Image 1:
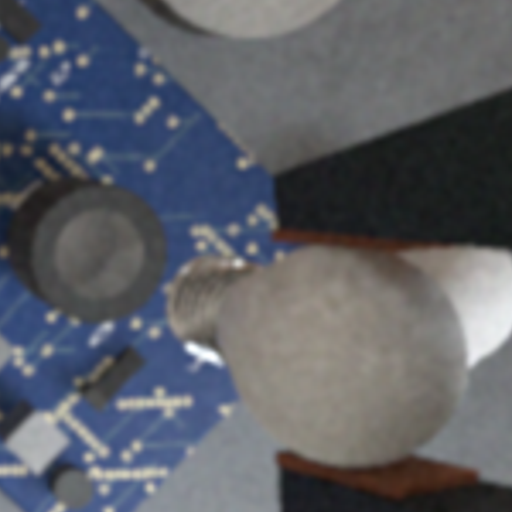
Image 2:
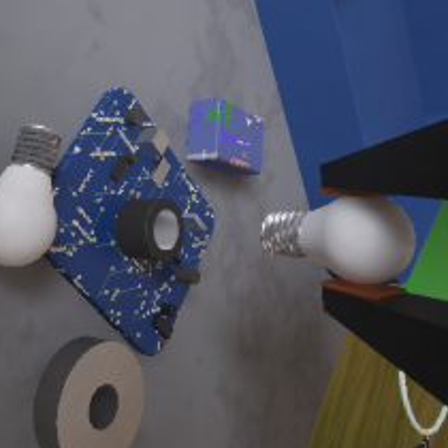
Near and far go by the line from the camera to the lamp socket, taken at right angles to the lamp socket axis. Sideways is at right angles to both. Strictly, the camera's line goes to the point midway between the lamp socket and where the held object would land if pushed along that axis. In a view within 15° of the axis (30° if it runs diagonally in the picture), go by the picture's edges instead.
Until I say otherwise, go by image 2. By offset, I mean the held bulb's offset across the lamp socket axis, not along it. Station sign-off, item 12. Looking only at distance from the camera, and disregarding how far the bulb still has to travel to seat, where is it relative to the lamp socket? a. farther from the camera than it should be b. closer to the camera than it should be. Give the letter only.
b
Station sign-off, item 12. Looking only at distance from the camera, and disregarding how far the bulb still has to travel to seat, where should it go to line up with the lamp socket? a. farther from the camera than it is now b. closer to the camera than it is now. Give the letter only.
a
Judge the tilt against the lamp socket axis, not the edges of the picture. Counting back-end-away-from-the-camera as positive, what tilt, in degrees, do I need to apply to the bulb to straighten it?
7 degrees
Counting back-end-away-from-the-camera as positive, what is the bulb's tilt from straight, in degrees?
-7 degrees
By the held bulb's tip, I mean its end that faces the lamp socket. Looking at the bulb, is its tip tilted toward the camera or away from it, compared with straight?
away
